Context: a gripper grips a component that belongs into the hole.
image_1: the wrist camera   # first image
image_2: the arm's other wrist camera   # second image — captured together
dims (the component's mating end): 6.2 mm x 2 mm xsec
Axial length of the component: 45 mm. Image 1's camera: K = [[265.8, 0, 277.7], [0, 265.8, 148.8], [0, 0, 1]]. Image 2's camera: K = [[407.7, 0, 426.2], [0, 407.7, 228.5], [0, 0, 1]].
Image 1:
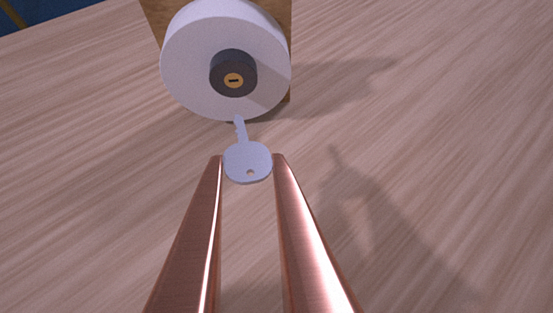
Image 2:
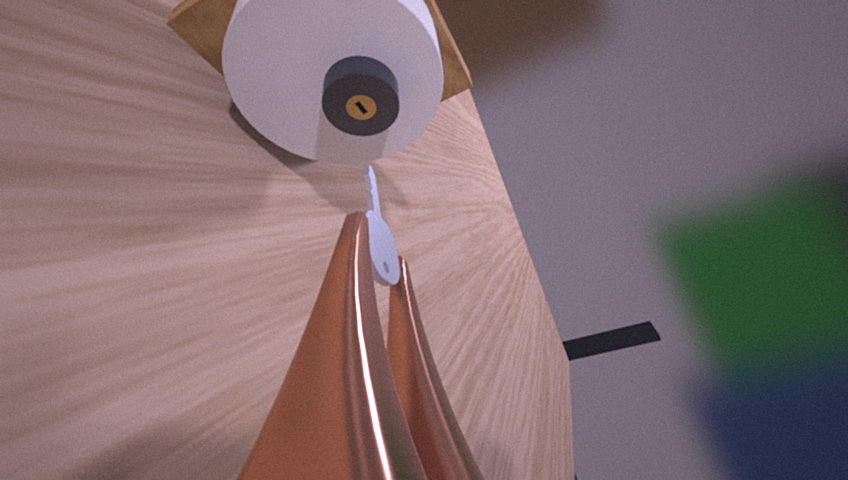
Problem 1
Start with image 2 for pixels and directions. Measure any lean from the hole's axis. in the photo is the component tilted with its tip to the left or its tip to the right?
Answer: left
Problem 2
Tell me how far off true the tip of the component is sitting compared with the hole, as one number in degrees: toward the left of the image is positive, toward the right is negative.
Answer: 5.8°
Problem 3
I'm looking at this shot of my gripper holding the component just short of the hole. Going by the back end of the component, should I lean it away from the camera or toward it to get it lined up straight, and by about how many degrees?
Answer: Toward the camera, 7.7°
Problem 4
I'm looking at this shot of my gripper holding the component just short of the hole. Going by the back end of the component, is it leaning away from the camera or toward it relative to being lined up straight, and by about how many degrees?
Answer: Away from the camera, 7.7°
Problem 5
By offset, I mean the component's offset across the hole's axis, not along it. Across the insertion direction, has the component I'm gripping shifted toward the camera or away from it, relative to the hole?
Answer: It has shifted away from the camera.
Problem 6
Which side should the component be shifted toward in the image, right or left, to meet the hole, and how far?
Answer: Left, 2.4 mm
